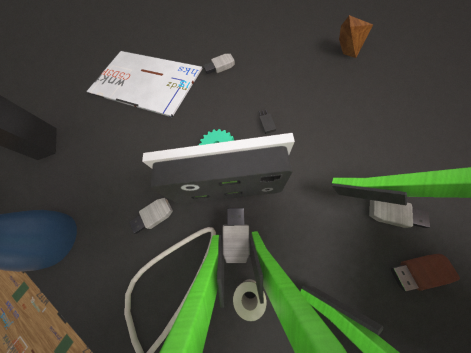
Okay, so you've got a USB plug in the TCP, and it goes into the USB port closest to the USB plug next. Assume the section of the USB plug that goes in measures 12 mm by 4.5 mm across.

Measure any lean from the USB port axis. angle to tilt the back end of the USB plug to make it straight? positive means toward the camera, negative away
+14°

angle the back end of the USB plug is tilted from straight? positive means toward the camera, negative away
-14°

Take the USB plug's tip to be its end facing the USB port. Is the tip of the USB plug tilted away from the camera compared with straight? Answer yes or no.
no

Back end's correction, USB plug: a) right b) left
a
